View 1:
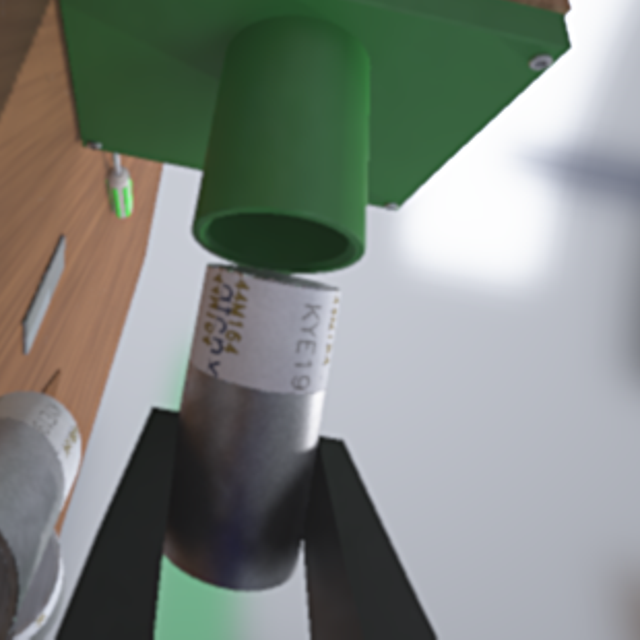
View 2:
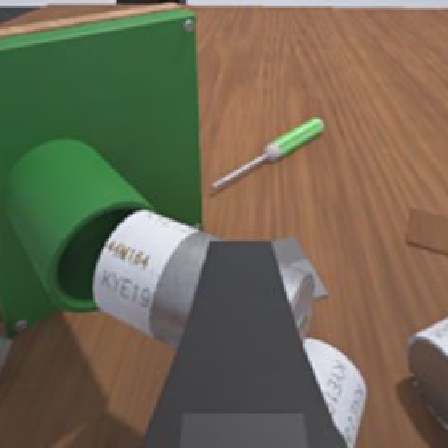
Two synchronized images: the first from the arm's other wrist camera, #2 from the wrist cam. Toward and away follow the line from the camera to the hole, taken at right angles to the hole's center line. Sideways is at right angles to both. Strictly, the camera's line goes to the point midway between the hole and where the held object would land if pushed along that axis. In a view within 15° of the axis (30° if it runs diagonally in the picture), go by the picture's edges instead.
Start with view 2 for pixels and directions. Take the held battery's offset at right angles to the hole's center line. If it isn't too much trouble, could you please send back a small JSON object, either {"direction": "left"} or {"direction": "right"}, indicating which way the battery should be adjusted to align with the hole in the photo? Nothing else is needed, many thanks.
{"direction": "left"}
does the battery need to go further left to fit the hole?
yes
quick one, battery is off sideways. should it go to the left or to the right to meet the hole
to the left
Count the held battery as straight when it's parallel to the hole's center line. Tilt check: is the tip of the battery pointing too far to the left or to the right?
left
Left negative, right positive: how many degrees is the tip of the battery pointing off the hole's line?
-21°
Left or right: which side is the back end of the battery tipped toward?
Right
